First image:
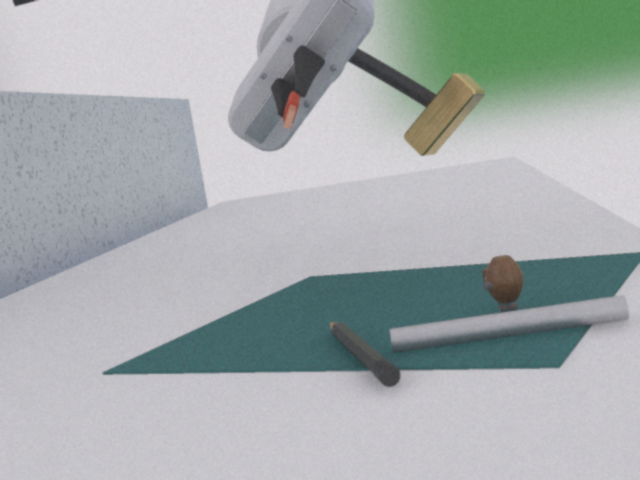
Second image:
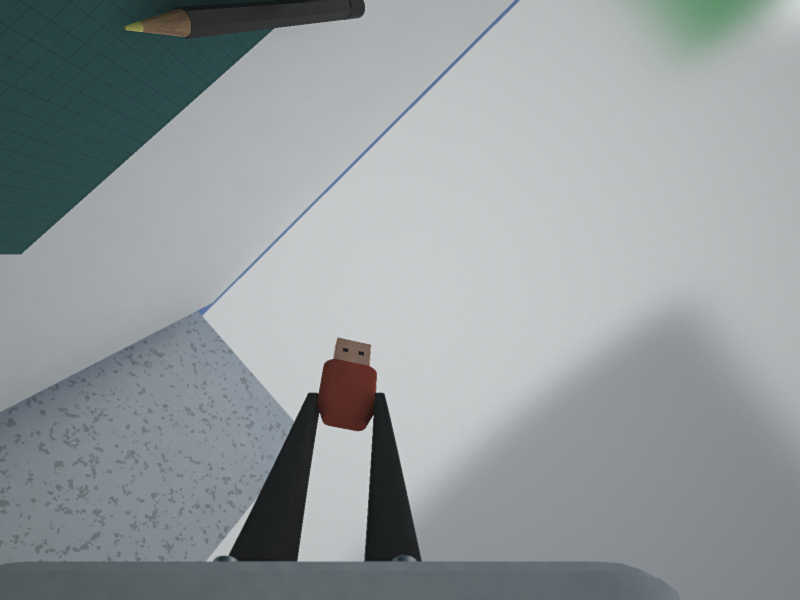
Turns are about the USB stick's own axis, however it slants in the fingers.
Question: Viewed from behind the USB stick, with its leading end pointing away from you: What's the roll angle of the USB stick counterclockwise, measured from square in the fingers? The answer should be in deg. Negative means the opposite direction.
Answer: -16
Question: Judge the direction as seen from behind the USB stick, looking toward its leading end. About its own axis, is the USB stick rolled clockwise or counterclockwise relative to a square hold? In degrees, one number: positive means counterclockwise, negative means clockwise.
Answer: -16
